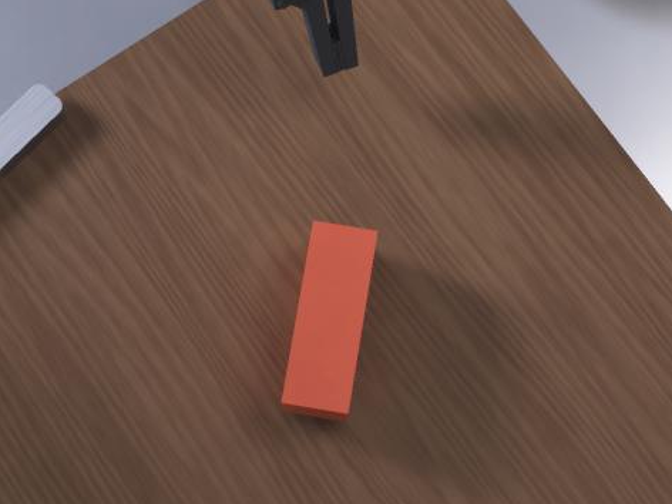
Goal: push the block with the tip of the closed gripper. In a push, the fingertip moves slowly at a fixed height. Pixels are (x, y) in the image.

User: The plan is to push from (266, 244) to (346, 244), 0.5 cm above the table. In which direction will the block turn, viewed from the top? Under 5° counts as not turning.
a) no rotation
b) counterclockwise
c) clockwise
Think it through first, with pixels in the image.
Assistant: In the image, it goes mostly right.
The center of mass is at (330, 322). Projected to the push's height, it's at (329, 327).
The push's line passes above the center of mass.
Pushing right, above the center of mass, turns it clockwise.
Answer: c
